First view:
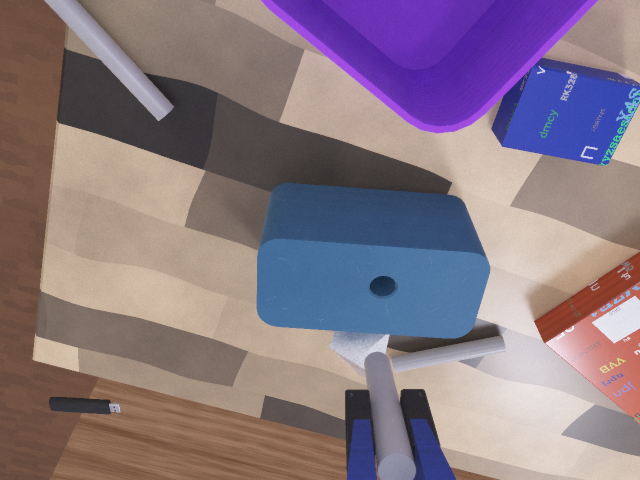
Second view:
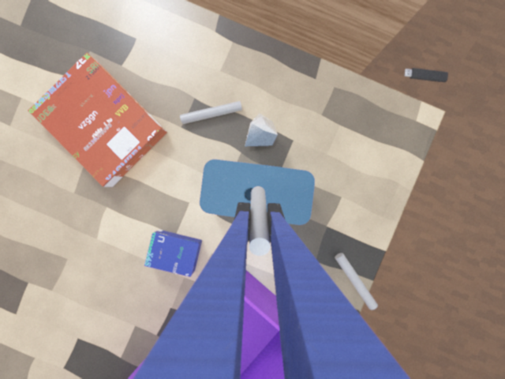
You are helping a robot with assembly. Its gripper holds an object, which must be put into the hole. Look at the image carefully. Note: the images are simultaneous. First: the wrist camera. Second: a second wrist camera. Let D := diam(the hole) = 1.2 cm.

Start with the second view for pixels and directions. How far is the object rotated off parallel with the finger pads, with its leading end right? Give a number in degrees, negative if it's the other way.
0
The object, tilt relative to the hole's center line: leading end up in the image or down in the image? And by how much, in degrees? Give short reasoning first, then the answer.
Leading end at x=258, y=192
50 mm back along its center line: x=259, y=227
If it were straight, that would be at x=260, y=193
The difference has a component of 34.1 px down in the image
At about 1.83 px/mm, that's 34.1 / 1.83 = 18.6 mm
Its rear end leans asin(18.6 / 50) = 22° that way, so its leading end points up in the image
Answer: up, 22°
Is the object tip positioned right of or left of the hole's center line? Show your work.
Leading end at x=258, y=192, hole at x=250, y=194
Gap along the axis ≈ 45.9 mm
Pushed straight in, it lands at x=256, y=192
Its miss has a component of 6.1 px right
Scale that way ≈ 1.07 px/mm
Offset = 6.1 / 1.07 = 5.7 mm
Answer: right
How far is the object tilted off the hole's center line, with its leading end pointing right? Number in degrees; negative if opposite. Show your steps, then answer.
Leading end at x=258, y=192
50 mm back along its center line: x=259, y=227
If it were straight, that would be at x=260, y=193
The difference has a component of 1.5 px left
At about 1.83 px/mm, that's 1.5 / 1.83 = 0.8 mm
Its rear end leans asin(0.8 / 50) = 1° that way, so its leading end points right
Answer: 1
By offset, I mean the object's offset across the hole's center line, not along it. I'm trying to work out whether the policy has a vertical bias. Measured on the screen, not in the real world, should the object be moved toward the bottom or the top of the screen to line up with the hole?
Bottom
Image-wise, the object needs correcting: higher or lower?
Lower
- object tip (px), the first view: x=377, y=363
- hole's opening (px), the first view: x=382, y=287
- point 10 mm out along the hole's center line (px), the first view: x=384, y=301
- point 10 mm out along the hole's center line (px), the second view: x=250, y=194
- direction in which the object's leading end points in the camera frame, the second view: [0.01, -0.37, 0.93]
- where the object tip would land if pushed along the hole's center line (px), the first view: x=370, y=291
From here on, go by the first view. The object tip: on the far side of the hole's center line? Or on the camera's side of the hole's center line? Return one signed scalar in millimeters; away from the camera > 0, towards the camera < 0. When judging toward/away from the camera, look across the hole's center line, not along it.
1.4
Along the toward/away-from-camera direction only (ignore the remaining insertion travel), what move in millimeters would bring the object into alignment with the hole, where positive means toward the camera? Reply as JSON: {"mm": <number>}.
{"mm": 1.4}
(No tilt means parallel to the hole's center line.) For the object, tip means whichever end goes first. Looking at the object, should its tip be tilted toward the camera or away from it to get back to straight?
toward
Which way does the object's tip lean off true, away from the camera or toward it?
Away
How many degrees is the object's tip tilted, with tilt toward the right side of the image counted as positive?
-3°
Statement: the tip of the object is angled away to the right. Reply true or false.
false
